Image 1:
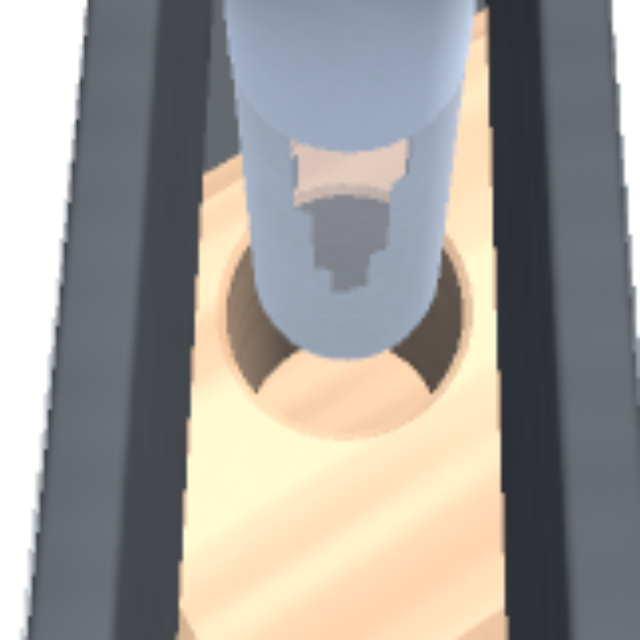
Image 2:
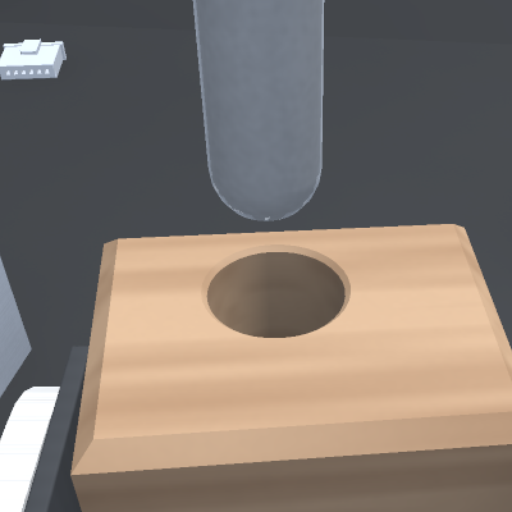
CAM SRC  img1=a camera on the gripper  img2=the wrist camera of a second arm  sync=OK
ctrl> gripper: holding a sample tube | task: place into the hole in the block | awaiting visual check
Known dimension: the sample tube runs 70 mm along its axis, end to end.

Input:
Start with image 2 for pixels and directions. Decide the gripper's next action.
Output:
It's lined up and straight, so push it straight in.
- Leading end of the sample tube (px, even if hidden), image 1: (346, 288)
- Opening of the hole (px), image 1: (344, 309)
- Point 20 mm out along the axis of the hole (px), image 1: (346, 192)
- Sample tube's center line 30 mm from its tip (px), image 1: (348, 77)
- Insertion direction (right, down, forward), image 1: [-0.03, 0.48, 0.88]
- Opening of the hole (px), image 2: (276, 288)
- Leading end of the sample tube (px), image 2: (267, 211)
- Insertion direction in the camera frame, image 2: [-0.02, 0.72, 0.70]
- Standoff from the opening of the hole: 8.5 mm
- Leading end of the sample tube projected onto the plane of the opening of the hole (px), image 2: (270, 296)
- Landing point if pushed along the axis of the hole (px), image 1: (345, 332)
